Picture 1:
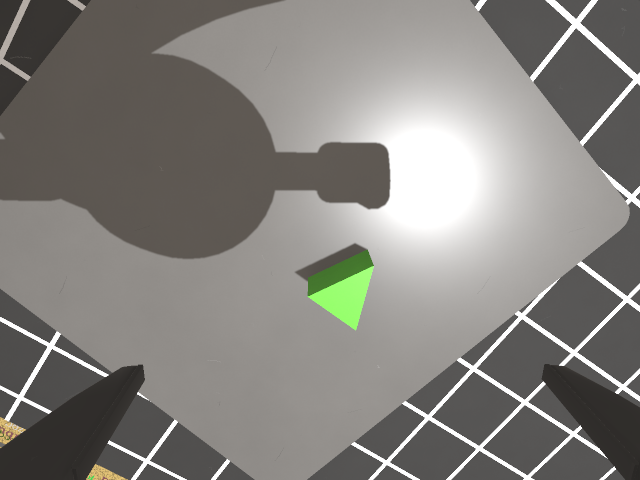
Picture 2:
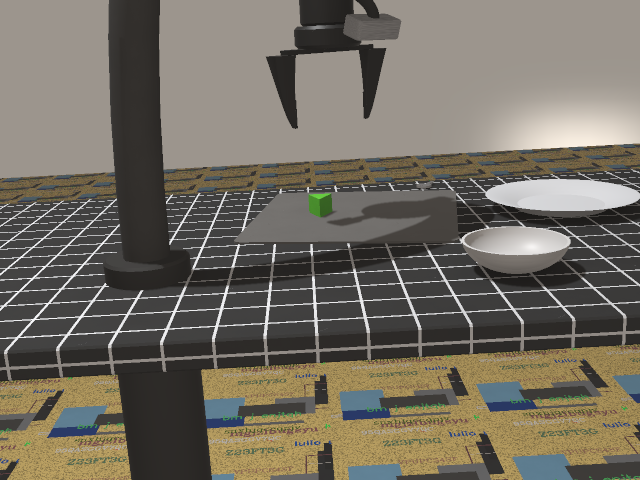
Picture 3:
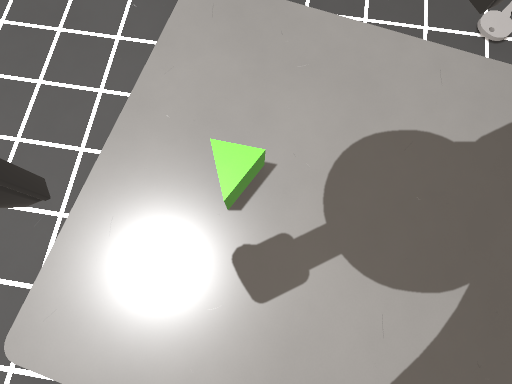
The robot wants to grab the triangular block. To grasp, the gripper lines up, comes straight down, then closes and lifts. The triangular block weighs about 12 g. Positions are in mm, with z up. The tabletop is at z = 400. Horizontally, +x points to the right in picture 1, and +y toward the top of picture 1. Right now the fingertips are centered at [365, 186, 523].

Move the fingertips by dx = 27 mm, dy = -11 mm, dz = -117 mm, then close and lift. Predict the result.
It slips out as the fingers close.

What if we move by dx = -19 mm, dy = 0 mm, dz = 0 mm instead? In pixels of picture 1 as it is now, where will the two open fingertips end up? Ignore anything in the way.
[75, 372] and [475, 371]

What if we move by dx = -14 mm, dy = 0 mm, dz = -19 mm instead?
[121, 336] and [467, 336]

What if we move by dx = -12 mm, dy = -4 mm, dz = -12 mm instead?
[119, 361] and [482, 360]

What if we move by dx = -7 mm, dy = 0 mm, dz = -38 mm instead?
[161, 310] and [469, 310]

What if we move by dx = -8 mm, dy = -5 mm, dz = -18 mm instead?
[142, 353] and [488, 353]

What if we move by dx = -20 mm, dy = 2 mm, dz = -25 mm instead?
[110, 321] and [445, 321]
